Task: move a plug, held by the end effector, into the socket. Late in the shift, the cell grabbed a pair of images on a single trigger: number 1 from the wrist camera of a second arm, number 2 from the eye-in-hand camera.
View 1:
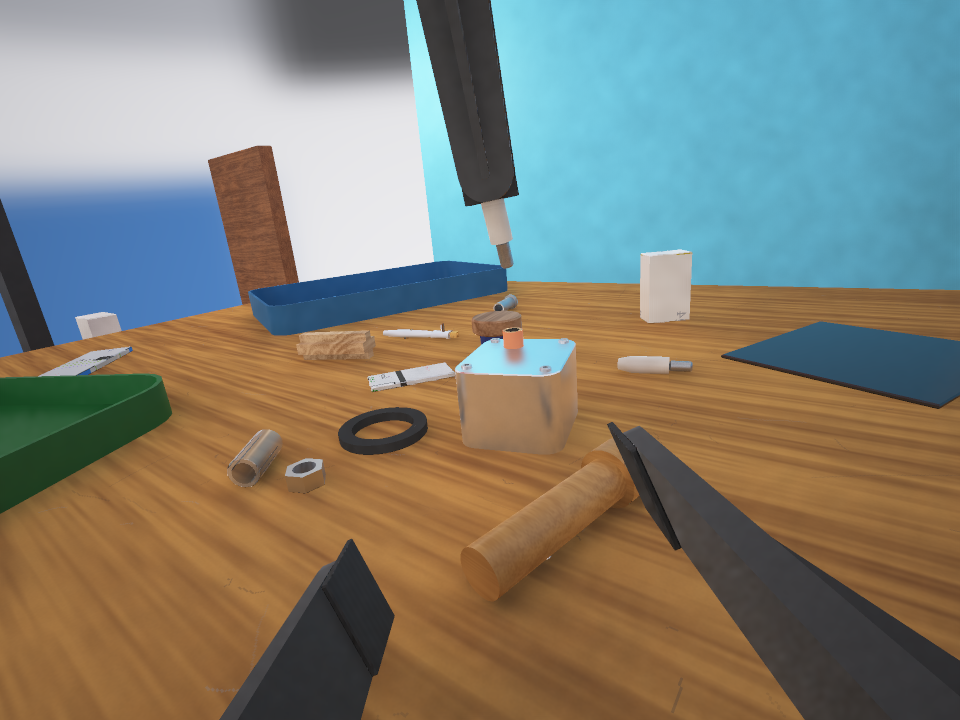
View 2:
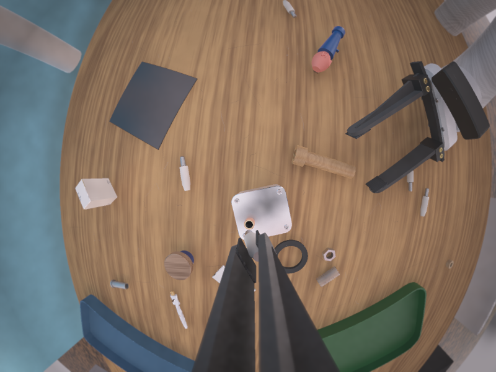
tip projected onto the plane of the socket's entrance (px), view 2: [251, 223]
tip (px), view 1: [507, 266]
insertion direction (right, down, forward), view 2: [0.08, -0.05, 1.00]
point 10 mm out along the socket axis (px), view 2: [248, 227]
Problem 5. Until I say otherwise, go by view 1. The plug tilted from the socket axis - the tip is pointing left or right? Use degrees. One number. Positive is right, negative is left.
9
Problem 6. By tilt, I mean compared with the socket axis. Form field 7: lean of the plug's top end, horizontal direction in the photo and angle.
Left, 9°
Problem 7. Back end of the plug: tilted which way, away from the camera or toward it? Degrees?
Toward the camera, 10°
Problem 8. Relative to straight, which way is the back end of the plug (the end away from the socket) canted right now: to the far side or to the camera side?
Camera side
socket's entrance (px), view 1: [512, 330]
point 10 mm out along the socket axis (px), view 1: [511, 307]
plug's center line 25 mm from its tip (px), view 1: [493, 206]
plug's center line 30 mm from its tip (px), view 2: [256, 251]
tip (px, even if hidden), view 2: [248, 233]
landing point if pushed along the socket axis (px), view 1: [512, 331]
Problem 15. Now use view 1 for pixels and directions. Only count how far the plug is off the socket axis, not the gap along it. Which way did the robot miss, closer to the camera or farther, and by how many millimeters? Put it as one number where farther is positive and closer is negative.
-2 mm
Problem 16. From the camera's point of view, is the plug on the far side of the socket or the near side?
The near side
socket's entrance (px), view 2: [249, 224]
